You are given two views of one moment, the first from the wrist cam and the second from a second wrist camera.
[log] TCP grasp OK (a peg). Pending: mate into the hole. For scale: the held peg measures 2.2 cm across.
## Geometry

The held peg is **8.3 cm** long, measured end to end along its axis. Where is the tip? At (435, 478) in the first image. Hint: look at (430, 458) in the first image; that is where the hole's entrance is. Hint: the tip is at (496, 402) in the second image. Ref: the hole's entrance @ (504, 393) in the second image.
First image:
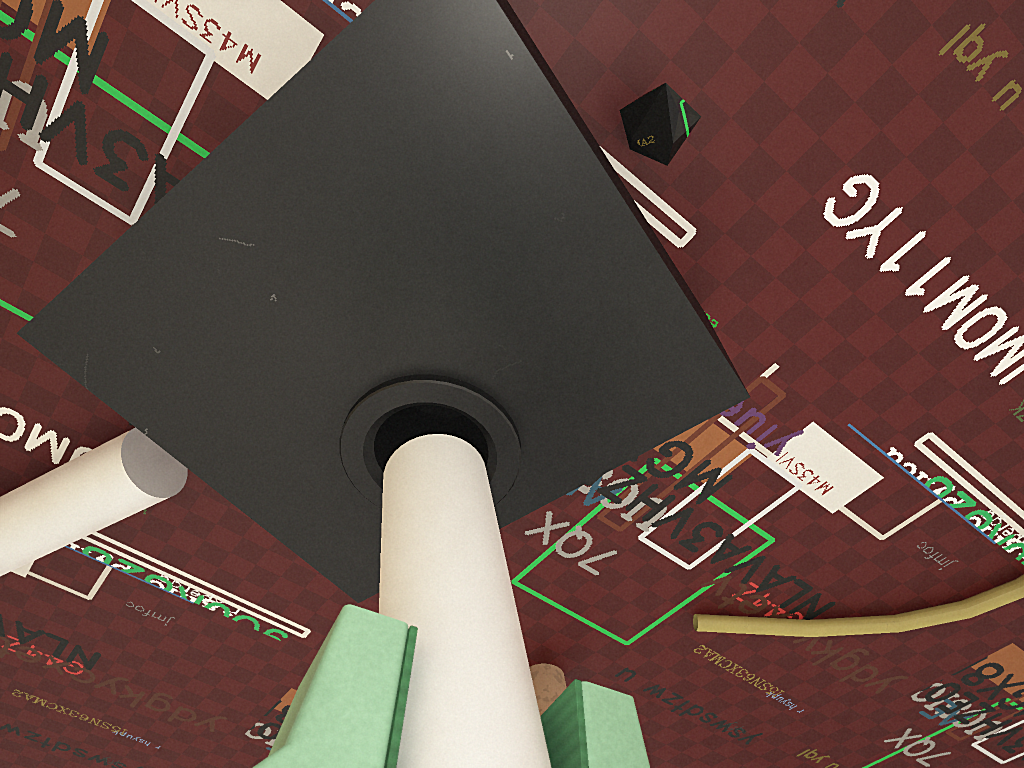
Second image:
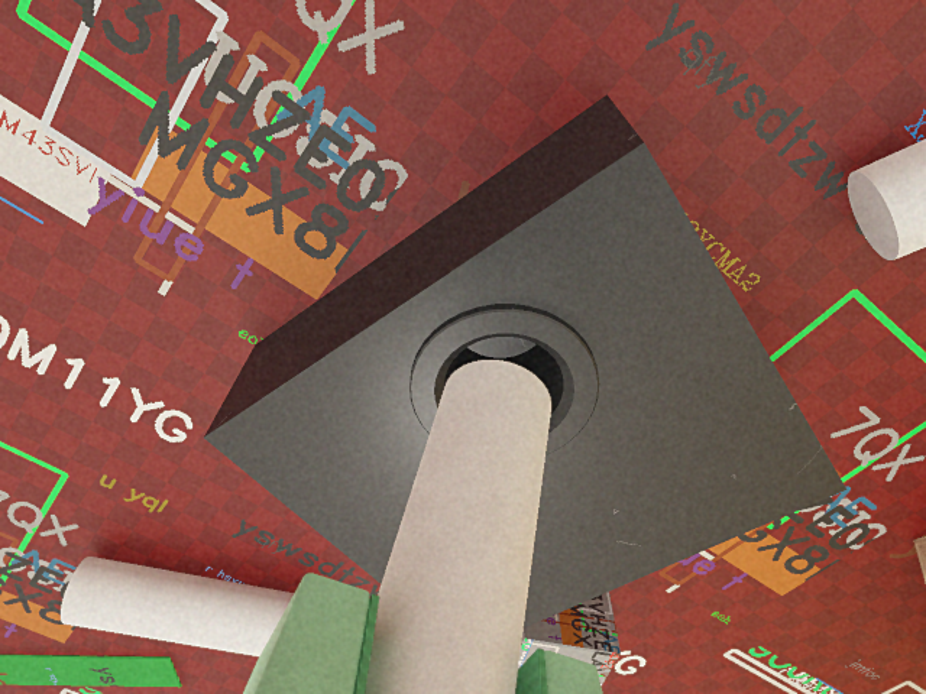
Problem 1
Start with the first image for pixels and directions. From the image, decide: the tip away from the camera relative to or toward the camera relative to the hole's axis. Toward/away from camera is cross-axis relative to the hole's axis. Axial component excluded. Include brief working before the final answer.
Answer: The first image: tip at (435, 478), hole at (430, 458)
The second image: tip at (496, 402), hole at (504, 393)
Let g be the gap along the axis, d the offset away from the first image's camera, and s the offset to the right in the first image
s ≈ 1.9 mm
In the first image it looks 4.1 mm out along the axis: 0.63 g + 0.77 d - 0.01 s = 4.1
In the second image it looks 1.7 mm out along the axis: 0.59 g - 0.78 d - 0.21 s = 1.7
Solving: g = 5.1 mm, d = 1.2 mm
So: Away
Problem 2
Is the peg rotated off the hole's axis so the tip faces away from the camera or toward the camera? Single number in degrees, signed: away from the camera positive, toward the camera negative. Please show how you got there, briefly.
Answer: If it were straight, the peg would be seen about 41° from end-on
It's seen about 34° from end-on
Its back end leans 41 - 34 = 7° toward the camera, so its tip points away from the camera
So: +7
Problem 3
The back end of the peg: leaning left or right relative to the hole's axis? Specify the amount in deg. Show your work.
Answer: Tip at (435, 478)
50 mm back along its center line: (453, 669)
If it were straight, that would be at (399, 697)
The difference has a component of 47.8 px right
At about 6.76 px/mm, that's 47.8 / 6.76 = 7.1 mm
Its back end leans asin(7.1 / 50) = 8° that way, so its tip points left
So: 8° right
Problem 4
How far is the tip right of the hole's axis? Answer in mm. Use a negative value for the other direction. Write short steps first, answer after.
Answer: Tip at (435, 478), hole at (430, 458)
Gap along the axis ≈ 5.1 mm
Pushed straight in, it lands at (437, 463)
Its miss has a component of 8.5 px right
Scale that way ≈ 4.57 px/mm
Offset = 8.5 / 4.57 = 1.9 mm
So: +1.9
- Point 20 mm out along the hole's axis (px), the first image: (418, 522)
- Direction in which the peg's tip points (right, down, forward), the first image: [-0.15, -0.44, 0.89]
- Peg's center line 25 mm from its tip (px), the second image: (475, 498)
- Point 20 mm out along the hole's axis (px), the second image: (507, 456)
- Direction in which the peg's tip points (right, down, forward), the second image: [0.18, -0.62, 0.77]
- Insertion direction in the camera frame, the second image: [0.01, -0.54, 0.84]
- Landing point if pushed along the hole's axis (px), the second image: (496, 387)
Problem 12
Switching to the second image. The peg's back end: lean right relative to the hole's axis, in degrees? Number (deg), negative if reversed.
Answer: -10
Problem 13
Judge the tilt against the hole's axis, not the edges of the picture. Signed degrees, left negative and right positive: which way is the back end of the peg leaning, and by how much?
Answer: -10°
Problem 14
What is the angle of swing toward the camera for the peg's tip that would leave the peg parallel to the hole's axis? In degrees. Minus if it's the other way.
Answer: -6
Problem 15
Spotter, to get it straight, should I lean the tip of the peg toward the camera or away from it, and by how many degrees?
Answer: Away from the camera, 6°
